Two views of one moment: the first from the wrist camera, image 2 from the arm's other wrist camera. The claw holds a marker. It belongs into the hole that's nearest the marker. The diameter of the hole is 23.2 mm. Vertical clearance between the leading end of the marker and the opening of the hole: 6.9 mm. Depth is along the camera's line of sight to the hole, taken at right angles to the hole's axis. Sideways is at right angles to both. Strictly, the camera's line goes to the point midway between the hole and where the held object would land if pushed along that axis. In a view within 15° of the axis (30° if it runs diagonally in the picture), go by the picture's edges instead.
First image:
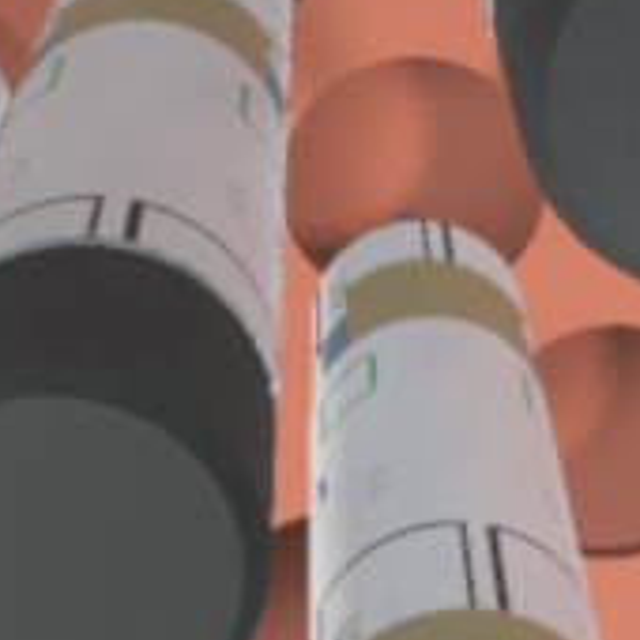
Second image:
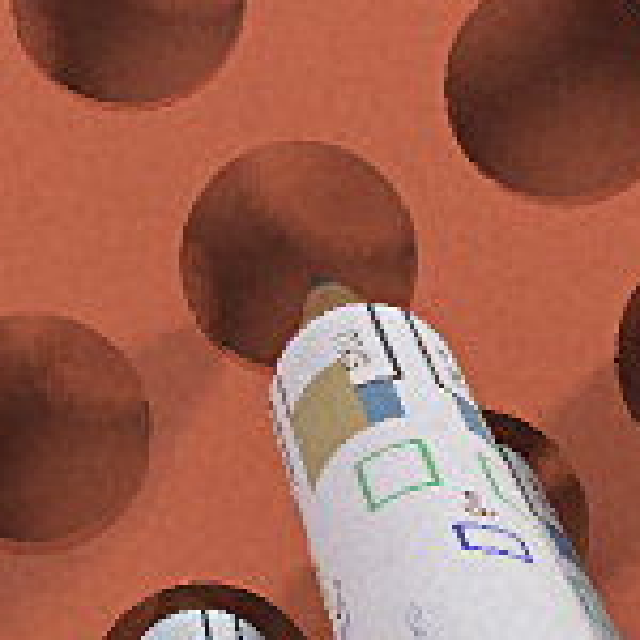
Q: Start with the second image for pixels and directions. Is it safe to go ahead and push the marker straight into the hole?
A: Yes. It's lined up and straight, so push it straight in.
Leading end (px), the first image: [406, 218]
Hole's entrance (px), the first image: [413, 185]
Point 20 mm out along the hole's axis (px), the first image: [423, 264]
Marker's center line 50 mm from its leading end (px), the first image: [434, 472]
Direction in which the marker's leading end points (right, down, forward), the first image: [-0.02, -0.32, 0.95]
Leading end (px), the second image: [320, 282]
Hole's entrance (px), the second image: [299, 260]
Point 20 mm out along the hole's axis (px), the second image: [334, 352]
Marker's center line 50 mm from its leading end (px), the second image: [437, 580]
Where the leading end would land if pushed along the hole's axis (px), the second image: [308, 253]
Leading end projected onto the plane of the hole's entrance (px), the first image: [403, 193]
